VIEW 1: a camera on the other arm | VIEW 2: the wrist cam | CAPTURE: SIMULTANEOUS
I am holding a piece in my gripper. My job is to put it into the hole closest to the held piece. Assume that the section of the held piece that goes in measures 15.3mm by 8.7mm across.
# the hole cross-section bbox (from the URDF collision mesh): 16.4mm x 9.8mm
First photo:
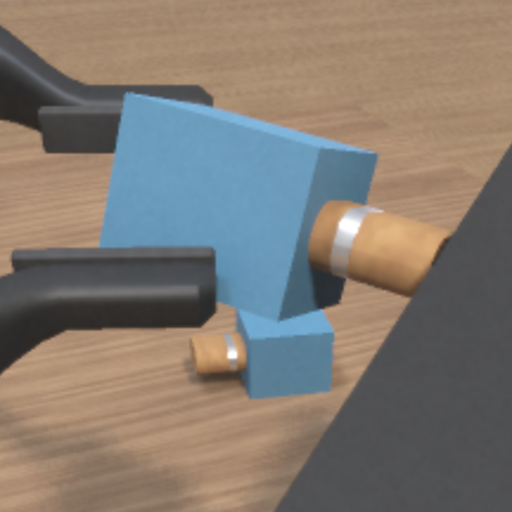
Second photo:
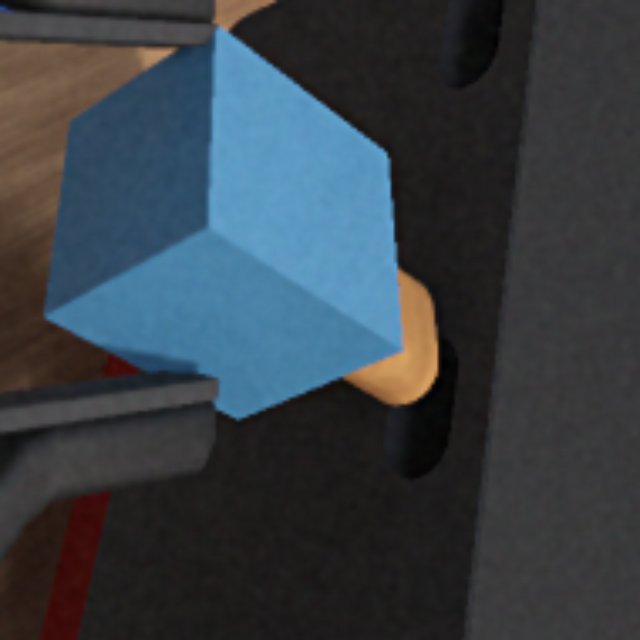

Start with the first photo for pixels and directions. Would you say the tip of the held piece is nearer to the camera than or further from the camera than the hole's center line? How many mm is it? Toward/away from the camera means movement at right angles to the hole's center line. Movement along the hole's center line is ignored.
further, 5.5 mm
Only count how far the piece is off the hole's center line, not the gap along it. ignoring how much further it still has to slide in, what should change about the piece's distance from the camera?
make it closer
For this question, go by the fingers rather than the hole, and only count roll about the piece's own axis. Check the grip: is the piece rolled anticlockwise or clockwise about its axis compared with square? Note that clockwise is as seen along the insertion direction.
anticlockwise
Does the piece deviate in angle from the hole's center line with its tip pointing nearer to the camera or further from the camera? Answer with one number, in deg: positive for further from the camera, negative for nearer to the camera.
-2
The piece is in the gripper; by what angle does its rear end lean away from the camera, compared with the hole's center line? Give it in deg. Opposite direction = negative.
2
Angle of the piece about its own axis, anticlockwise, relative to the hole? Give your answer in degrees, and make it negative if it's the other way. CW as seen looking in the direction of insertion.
18
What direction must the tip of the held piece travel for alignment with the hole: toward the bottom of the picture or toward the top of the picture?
down
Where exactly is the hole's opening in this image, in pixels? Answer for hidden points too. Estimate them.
(457, 289)
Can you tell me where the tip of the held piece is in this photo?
(442, 268)
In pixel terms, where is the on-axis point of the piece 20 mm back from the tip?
(300, 224)
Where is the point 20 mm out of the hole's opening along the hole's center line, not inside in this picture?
(303, 261)
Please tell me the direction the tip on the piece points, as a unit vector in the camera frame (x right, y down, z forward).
[0.90, 0.35, -0.25]
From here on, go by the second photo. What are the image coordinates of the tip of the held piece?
(405, 343)
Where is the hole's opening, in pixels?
(420, 405)
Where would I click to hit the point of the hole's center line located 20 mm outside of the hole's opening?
(285, 348)
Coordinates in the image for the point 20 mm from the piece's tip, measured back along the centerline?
(286, 267)
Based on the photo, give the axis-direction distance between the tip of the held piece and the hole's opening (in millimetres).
3.3 mm
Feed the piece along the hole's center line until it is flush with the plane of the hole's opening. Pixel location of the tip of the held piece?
(425, 353)
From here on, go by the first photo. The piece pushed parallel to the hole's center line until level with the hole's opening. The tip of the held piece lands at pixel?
(467, 272)
